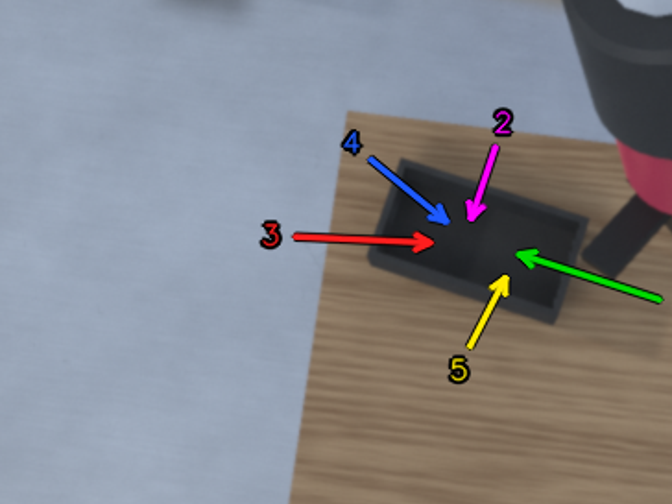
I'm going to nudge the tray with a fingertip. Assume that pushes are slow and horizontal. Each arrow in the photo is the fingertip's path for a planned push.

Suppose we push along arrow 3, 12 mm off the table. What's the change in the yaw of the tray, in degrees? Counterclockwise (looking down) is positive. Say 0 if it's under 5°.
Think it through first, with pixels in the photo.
The push goes from (295, 236) to (430, 242).
In the photo, it goes mostly right.
The center of mass is at (477, 244).
The push's line passes through the center of mass.
Pushing right, through the center of mass, slides it with almost no turn.
Answer: 0
